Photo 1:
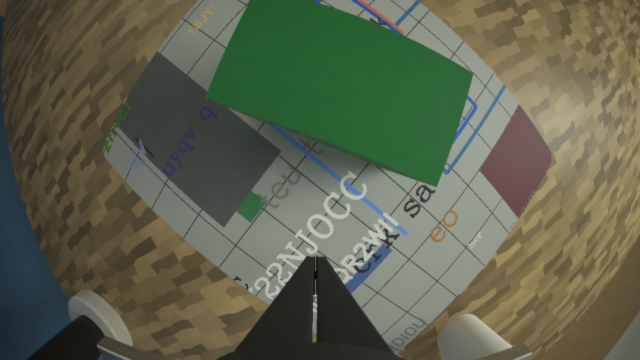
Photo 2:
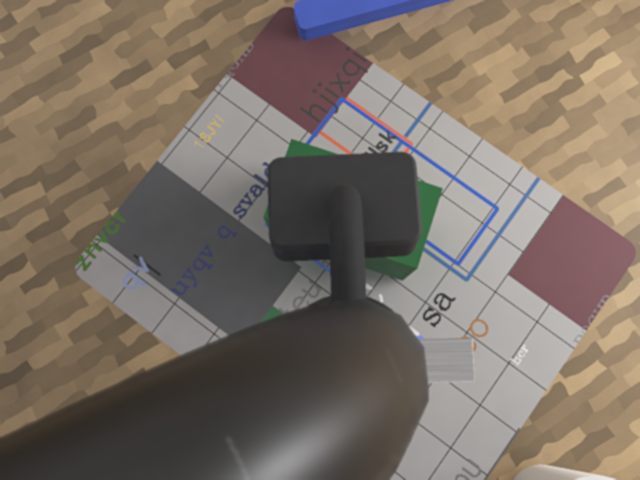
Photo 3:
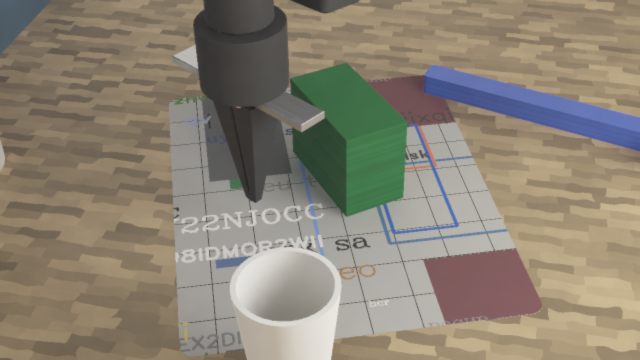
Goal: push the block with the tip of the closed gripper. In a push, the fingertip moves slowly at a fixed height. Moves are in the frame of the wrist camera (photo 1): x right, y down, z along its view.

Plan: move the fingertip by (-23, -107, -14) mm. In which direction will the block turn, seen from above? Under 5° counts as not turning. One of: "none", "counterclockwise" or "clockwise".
clockwise
